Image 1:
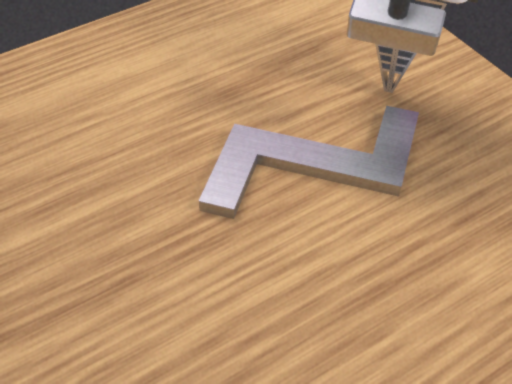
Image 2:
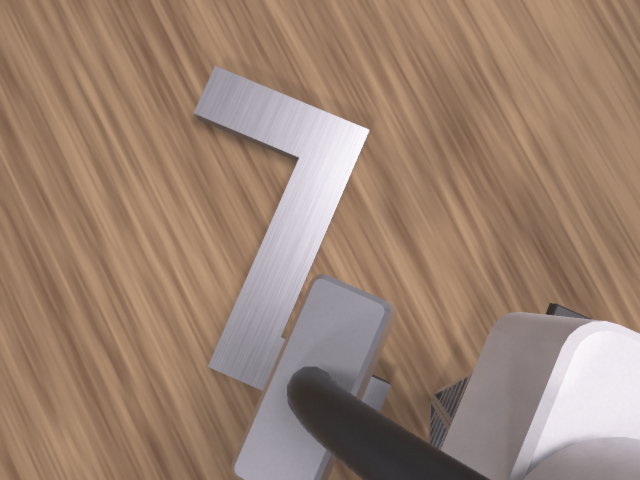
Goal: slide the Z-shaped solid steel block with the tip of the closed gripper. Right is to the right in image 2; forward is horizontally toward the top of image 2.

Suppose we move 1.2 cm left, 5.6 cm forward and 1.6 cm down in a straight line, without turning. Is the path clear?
No.
